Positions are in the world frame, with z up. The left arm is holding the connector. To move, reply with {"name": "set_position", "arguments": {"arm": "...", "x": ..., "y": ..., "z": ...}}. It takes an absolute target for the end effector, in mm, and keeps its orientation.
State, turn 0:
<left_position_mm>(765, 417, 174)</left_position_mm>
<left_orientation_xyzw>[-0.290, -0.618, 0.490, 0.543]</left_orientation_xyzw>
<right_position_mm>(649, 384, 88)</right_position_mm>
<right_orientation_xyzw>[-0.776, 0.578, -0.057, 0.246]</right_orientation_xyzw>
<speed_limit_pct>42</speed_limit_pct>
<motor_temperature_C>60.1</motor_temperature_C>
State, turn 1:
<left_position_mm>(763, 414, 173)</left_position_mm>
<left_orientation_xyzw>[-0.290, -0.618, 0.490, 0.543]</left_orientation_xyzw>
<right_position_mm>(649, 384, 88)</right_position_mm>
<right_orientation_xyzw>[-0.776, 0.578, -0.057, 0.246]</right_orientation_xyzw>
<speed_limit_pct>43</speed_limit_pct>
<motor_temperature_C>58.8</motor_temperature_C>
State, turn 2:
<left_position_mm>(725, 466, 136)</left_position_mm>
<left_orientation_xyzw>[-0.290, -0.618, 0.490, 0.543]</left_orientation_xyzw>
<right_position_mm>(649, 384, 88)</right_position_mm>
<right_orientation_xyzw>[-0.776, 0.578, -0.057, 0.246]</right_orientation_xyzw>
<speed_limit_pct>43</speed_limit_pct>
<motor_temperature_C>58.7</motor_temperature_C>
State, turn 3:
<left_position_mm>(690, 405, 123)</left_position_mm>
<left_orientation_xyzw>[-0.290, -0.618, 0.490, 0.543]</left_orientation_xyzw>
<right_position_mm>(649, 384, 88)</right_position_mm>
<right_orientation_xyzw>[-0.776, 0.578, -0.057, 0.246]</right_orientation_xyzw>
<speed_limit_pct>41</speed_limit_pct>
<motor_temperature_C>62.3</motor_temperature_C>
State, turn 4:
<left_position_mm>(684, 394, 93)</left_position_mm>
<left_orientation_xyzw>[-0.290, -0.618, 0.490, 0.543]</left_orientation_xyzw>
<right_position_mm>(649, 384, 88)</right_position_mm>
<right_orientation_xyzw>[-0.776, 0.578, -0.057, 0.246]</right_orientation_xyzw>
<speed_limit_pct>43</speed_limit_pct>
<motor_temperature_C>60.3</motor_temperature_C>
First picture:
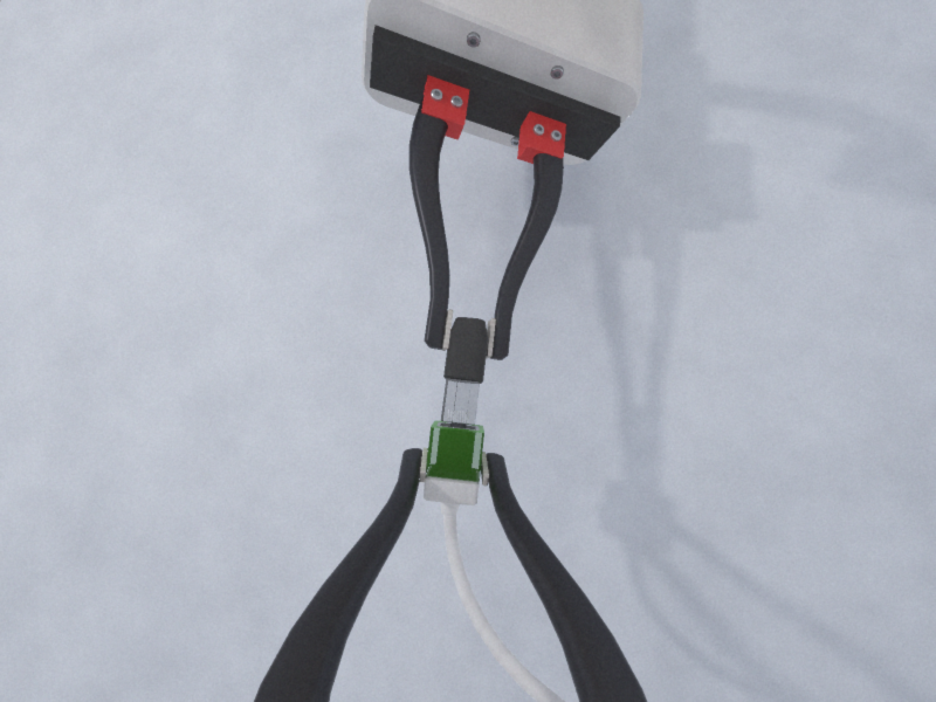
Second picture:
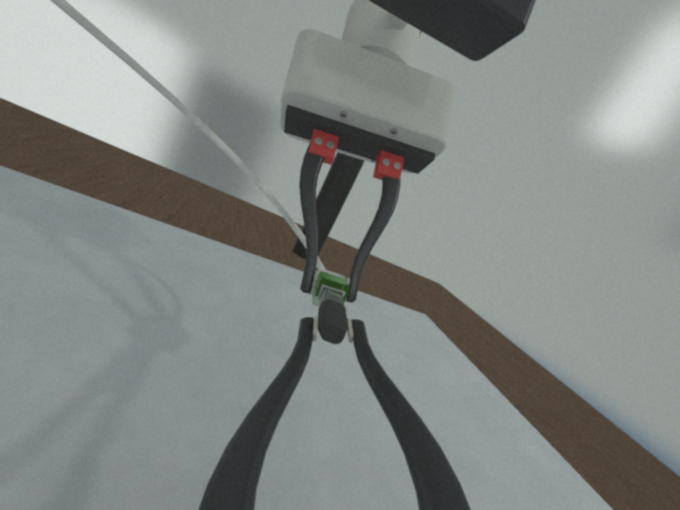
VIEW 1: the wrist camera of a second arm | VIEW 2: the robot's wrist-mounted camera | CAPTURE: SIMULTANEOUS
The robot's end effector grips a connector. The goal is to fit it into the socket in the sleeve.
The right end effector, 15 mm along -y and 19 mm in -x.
{"name": "set_position", "arguments": {"arm": "right", "x": 630, "y": 369, "z": 88}}

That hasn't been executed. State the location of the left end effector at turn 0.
(765, 417, 174)
